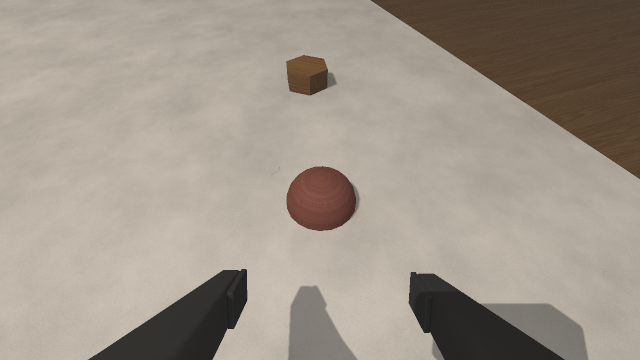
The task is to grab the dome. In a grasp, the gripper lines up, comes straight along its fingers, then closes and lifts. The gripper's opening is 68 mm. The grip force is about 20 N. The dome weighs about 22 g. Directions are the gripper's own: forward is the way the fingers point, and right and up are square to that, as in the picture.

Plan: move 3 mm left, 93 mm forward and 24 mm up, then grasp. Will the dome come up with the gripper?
Yes

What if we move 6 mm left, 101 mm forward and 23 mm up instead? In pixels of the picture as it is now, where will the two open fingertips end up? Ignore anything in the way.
(273, 189) and (363, 190)

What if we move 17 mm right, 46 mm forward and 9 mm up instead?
(297, 229) and (416, 231)
